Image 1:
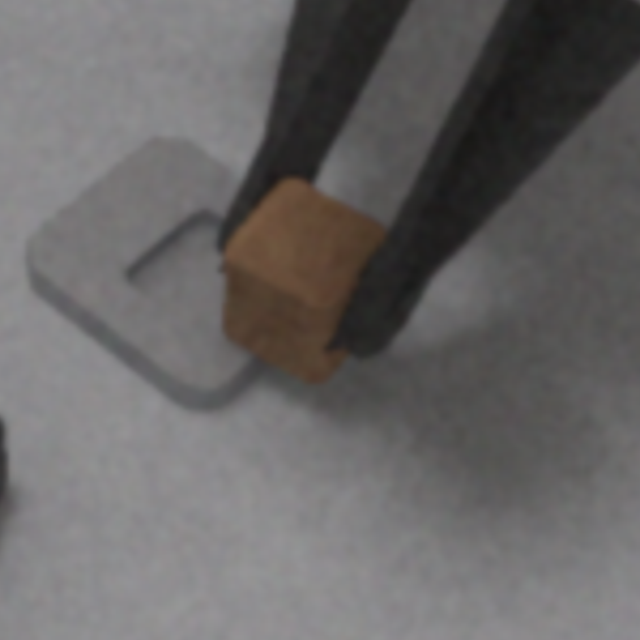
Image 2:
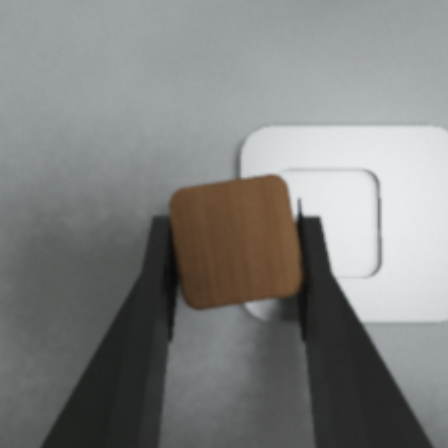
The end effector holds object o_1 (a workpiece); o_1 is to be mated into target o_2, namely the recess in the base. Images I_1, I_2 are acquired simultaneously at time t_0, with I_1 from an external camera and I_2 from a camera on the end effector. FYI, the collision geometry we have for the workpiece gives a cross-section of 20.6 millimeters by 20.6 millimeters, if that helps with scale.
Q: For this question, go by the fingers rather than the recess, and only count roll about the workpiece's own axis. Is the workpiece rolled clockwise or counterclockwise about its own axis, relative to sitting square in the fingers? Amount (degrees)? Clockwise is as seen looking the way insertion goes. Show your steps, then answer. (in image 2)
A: Across its leading end, its midline runs from (187, 248) to (284, 232)
Square in the fingers, that would run from (187, 240) to (285, 240)
So it's rolled about 9° counterclockwise
Answer: 9 degrees counterclockwise
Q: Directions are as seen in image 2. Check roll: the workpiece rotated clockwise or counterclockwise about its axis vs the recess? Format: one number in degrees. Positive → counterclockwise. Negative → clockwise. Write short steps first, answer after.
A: Across its leading end, its midline runs from (187, 248) to (284, 232)
Matched to the recess, that would run from (187, 240) to (285, 240)
So it's rolled about 9° counterclockwise
Answer: 9
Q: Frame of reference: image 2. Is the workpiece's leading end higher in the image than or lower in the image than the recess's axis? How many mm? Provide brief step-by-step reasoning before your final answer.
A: Leading end at (236, 240), recess at (327, 222)
Gap along the axis ≈ 0.1 mm
Pushed straight in, it lands at (236, 240)
Its miss has a component of 17.3 px down in the image
Scale that way ≈ 5.14 px/mm
Offset = 17.3 / 5.14 = 3.4 mm
Answer: 3.4 mm lower
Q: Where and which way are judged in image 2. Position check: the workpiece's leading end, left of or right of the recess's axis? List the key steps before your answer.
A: Leading end at (236, 240), recess at (327, 222)
Gap along the axis ≈ 0.1 mm
Pushed straight in, it lands at (236, 240)
Its miss has a component of 91.4 px left
Scale that way ≈ 5.07 px/mm
Offset = 91.4 / 5.07 = 18.0 mm
Answer: Left
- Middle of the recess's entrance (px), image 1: (207, 274)
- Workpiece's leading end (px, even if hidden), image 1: (301, 322)
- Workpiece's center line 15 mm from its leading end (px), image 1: (304, 267)
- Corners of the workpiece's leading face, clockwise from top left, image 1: (283, 257), (381, 310), (318, 388), (220, 333)
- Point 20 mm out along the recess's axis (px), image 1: (209, 200)
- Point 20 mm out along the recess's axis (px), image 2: (341, 221)
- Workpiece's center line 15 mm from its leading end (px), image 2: (236, 240)
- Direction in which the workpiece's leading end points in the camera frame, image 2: [0.00, 0.13, 0.99]
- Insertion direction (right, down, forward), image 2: [0.00, 0.13, 0.99]
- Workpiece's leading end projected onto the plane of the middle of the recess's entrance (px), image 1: (300, 322)
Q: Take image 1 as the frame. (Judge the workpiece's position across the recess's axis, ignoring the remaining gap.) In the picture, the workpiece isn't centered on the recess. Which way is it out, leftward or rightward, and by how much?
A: Rightward, 16.0 mm
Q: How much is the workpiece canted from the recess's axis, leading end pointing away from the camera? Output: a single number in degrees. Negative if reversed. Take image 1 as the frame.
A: 0
